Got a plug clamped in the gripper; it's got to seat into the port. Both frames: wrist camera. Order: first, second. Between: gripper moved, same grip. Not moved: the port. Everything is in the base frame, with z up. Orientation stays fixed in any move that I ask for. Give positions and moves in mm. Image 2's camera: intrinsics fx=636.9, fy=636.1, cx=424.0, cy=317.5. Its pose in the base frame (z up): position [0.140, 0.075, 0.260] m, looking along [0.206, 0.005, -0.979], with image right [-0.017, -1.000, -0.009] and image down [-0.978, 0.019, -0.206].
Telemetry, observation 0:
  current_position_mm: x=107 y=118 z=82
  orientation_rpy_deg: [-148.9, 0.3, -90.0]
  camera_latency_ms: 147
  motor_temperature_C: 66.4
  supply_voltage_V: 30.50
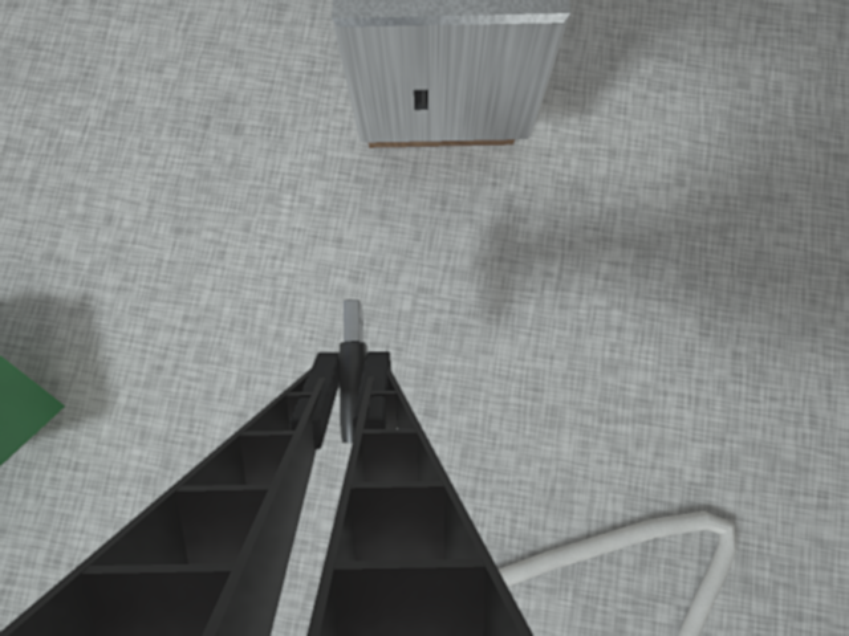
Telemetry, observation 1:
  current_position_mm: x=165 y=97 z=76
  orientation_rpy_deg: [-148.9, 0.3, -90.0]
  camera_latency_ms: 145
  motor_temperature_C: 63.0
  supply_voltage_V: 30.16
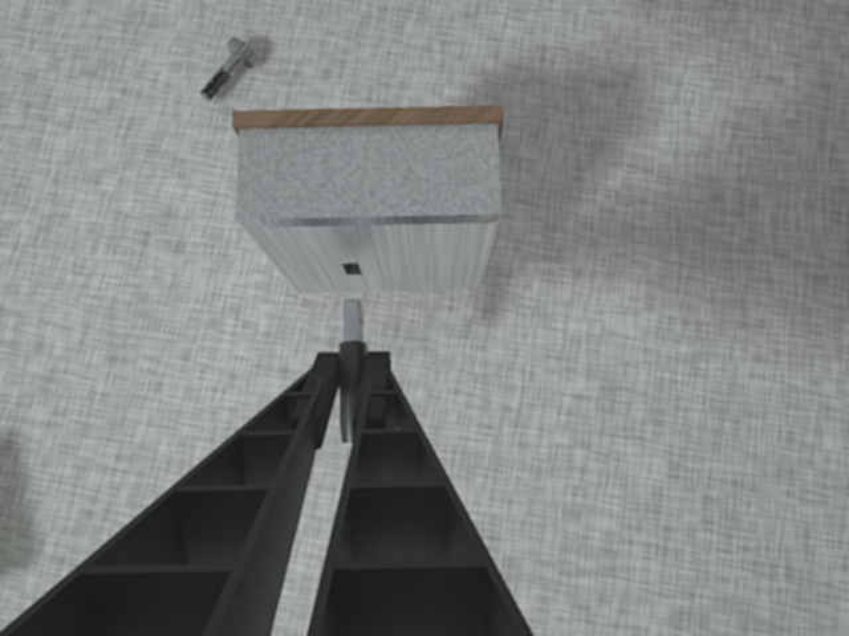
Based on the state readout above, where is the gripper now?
x=165 y=97 z=76
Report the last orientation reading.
[-148.9, 0.3, -90.0]
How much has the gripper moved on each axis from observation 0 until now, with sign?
x=58 y=-21 z=-6
